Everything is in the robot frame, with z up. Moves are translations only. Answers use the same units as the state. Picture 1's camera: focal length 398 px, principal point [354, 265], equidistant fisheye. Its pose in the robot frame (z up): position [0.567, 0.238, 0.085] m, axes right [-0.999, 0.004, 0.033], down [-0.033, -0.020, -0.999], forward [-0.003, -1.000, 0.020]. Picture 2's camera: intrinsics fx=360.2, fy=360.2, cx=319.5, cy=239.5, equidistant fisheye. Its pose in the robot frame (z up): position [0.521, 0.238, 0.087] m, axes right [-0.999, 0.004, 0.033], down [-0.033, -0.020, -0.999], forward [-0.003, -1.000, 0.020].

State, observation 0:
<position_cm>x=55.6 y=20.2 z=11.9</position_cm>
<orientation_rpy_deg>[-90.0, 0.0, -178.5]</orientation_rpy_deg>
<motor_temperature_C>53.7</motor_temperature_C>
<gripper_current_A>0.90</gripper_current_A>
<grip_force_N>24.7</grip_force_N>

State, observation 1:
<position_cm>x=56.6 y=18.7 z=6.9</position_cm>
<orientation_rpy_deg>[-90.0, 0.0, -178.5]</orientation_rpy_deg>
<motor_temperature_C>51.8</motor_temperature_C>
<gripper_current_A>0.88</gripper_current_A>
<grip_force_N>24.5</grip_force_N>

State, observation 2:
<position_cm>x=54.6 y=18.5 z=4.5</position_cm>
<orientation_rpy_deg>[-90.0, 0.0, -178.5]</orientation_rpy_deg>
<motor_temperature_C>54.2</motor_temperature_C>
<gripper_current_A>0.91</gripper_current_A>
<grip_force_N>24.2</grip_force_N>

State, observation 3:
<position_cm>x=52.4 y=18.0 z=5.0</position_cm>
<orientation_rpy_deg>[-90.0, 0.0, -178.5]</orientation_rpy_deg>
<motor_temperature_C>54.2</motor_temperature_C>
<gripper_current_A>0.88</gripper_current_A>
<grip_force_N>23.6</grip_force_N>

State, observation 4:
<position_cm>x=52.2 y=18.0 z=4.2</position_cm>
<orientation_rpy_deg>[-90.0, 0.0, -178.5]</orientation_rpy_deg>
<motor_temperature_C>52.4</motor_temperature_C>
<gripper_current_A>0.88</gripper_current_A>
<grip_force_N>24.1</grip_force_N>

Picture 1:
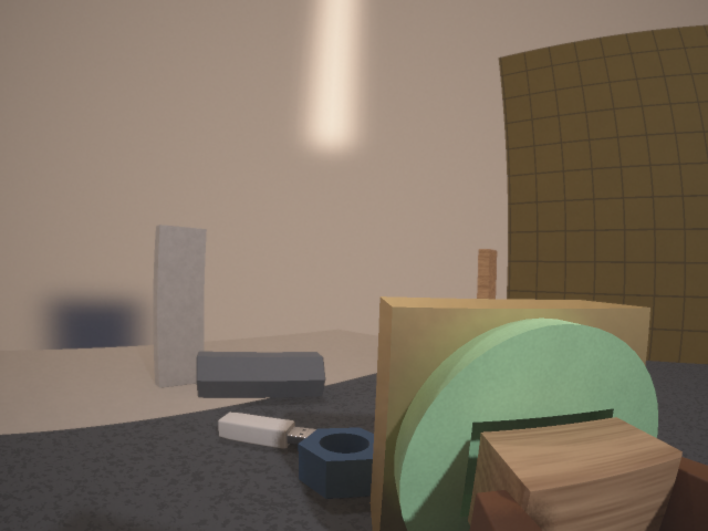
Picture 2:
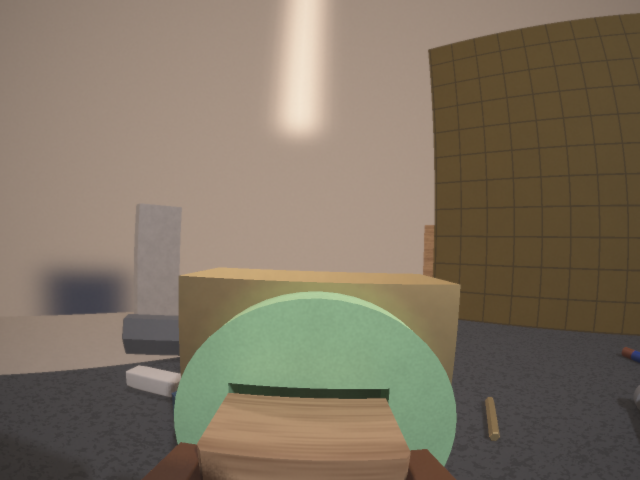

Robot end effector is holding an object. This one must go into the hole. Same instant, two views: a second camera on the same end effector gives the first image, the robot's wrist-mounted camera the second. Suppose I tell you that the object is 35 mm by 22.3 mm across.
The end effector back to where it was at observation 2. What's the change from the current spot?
x=2.4 y=0.5 z=0.3
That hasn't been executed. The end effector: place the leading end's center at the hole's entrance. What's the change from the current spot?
x=0.0 y=-0.3 z=0.0
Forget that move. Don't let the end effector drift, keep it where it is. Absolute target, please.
x=52.2 y=18.0 z=4.2
